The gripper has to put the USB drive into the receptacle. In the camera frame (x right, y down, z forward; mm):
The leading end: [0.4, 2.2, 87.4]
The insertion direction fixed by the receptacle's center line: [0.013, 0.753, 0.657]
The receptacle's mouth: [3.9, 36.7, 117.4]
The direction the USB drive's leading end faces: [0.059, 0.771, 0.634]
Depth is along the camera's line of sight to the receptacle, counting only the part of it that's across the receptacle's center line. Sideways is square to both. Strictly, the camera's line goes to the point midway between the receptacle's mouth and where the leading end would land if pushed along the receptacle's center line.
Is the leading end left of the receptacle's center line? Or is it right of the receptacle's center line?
Left
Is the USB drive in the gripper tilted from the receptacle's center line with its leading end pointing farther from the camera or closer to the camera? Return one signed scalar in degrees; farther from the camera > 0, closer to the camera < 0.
-2
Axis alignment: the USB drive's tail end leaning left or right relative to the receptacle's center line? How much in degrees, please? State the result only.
Left, 3°
